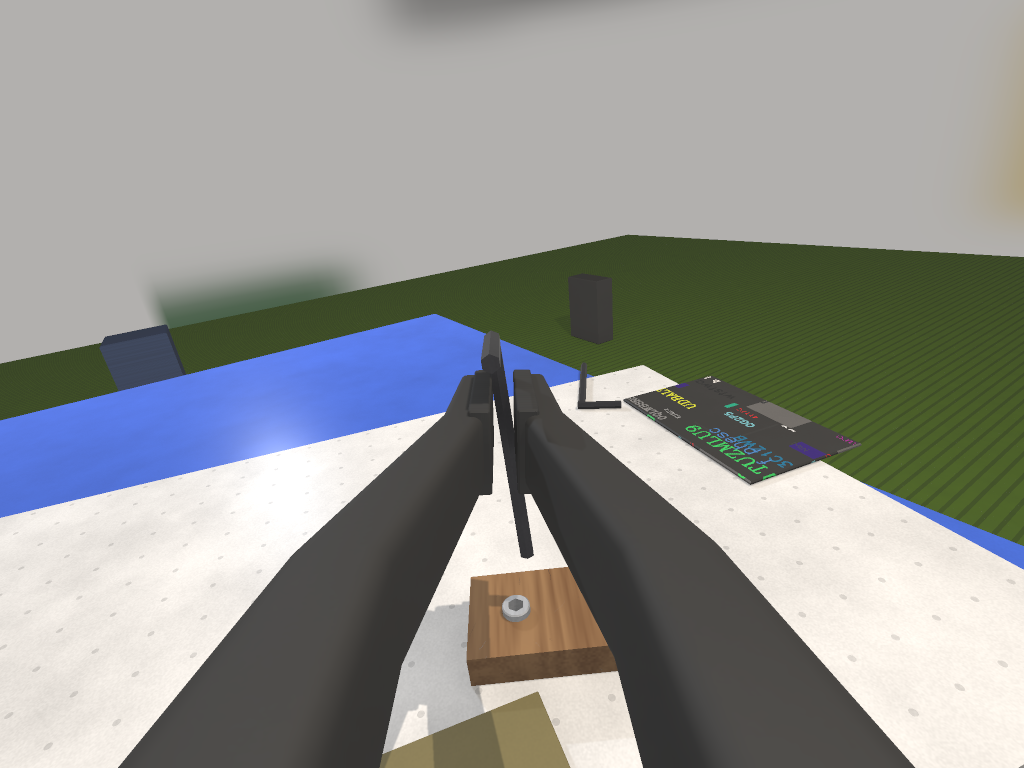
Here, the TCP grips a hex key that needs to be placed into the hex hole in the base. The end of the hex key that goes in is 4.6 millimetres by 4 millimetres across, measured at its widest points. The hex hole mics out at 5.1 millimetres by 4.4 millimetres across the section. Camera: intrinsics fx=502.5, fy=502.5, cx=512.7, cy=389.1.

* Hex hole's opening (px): [515, 604]
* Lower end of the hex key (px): [527, 554]
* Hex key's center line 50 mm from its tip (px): [502, 401]
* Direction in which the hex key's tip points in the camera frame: [0.15, 0.94, 0.31]
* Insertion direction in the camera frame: [0.10, 0.91, 0.40]
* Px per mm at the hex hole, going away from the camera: 2.5
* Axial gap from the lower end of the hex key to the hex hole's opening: 16 mm
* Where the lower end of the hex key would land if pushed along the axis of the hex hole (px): [531, 593]
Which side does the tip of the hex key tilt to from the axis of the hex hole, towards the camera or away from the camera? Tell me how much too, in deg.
Towards, 5°
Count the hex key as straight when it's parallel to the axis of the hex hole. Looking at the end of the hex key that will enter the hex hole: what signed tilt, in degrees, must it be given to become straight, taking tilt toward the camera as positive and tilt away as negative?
-5°
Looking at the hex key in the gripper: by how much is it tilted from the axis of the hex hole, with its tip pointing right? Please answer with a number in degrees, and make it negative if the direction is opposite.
+2
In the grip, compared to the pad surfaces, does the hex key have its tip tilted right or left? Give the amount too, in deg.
Right, 8°
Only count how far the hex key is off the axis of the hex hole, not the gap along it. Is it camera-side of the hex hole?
No.
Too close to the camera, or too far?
Too far.
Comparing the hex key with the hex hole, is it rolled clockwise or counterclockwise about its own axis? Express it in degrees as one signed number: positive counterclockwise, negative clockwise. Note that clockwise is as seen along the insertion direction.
0
